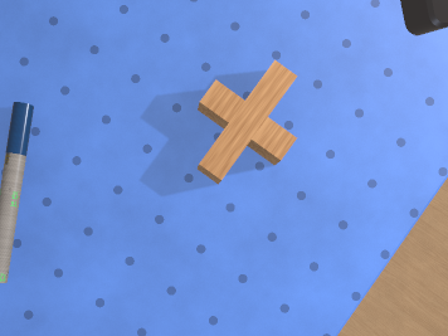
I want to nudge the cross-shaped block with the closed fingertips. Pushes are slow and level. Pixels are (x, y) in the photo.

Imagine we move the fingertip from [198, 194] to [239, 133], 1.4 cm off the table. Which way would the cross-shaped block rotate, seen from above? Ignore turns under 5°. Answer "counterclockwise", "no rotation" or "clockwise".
no rotation

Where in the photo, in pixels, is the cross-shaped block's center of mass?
[245, 123]

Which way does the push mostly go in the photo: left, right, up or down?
up
